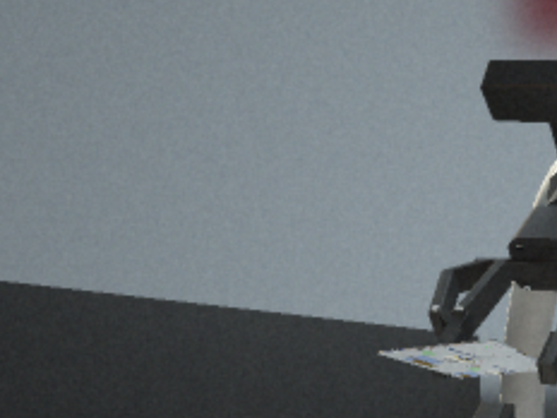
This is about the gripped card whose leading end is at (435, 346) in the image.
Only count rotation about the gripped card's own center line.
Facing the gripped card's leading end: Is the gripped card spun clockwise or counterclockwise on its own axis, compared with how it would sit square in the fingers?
counterclockwise
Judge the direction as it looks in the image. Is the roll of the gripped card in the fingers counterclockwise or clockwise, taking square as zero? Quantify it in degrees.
8° counterclockwise
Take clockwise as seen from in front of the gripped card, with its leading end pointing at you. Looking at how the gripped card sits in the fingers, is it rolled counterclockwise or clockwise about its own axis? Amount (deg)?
8° counterclockwise
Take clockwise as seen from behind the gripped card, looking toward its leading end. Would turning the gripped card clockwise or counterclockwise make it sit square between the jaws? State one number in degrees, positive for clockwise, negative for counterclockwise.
-8
